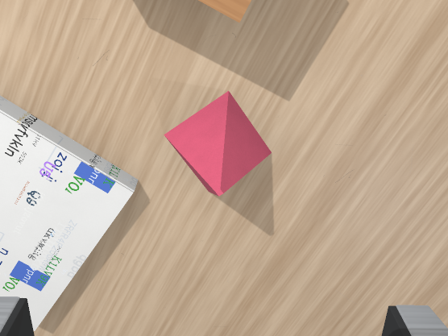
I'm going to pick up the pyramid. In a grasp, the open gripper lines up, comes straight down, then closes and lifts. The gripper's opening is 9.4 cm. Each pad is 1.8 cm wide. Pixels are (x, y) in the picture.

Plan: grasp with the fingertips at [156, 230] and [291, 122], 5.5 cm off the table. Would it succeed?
Yes.
